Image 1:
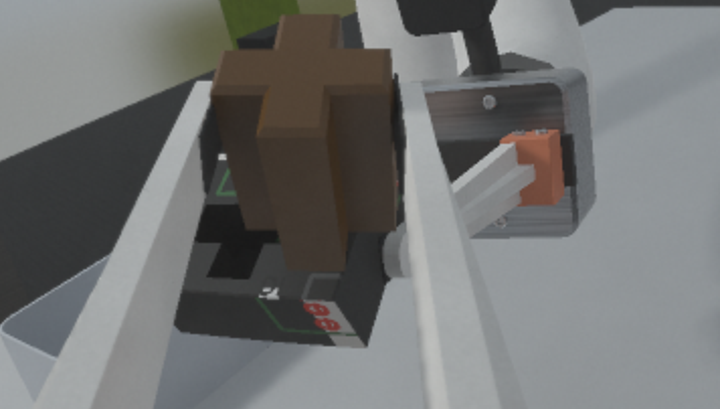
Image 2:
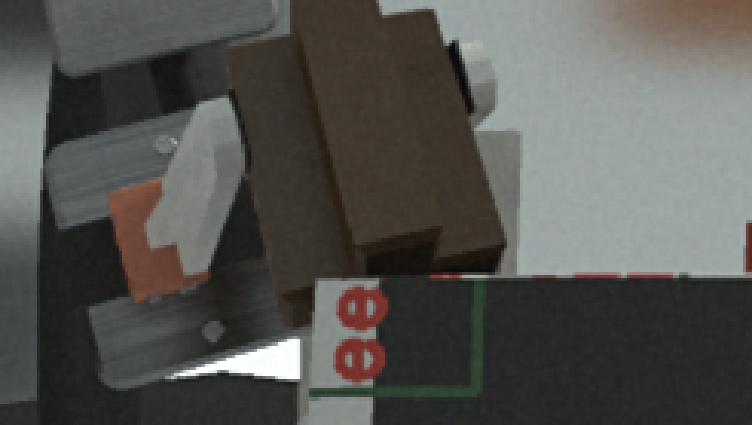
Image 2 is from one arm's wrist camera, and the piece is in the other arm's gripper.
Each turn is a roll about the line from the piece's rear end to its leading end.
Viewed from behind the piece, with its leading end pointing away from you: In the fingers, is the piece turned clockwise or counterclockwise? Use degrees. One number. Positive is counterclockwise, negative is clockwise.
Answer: -4
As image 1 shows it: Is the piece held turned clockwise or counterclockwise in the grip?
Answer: clockwise
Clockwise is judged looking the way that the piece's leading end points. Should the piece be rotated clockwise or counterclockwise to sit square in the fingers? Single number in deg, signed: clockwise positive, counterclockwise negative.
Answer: -4
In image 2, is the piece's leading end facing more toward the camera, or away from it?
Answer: toward
